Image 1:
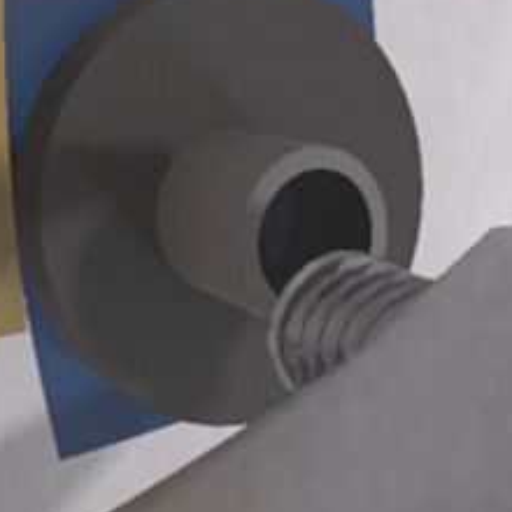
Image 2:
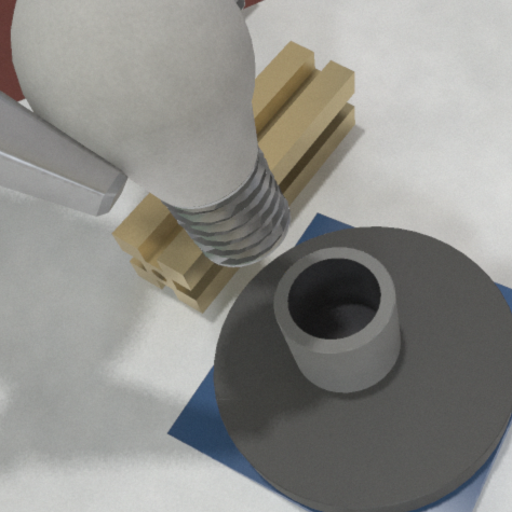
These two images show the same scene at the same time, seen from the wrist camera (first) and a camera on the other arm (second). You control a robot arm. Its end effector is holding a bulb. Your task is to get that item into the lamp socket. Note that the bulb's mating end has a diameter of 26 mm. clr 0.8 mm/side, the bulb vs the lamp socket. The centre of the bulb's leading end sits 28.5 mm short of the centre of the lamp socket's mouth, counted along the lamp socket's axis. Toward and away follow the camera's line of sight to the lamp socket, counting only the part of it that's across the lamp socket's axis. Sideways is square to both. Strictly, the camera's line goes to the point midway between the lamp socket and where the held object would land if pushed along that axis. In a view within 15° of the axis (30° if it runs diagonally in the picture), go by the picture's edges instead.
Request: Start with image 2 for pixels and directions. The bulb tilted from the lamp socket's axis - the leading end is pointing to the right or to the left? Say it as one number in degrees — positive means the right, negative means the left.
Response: 6.1
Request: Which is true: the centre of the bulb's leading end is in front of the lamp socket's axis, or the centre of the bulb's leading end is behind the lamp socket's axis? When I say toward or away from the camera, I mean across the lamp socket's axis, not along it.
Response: behind
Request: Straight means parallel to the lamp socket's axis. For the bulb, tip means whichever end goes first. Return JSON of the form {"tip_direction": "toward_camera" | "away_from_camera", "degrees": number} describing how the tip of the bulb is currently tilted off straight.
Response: {"tip_direction": "toward_camera", "degrees": 2.5}
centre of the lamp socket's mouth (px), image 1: (317, 239)
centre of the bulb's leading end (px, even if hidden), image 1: (336, 326)
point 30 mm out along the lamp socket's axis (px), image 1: (431, 269)
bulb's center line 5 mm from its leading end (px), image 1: (355, 336)
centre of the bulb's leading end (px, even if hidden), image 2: (245, 227)
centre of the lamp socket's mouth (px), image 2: (334, 297)
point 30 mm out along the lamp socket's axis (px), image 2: (317, 238)
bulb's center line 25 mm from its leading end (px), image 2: (204, 163)
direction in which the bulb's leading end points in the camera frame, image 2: [0.18, 0.46, 0.87]
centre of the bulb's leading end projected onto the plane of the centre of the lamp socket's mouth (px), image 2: (270, 283)
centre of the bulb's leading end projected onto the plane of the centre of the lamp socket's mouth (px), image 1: (234, 285)
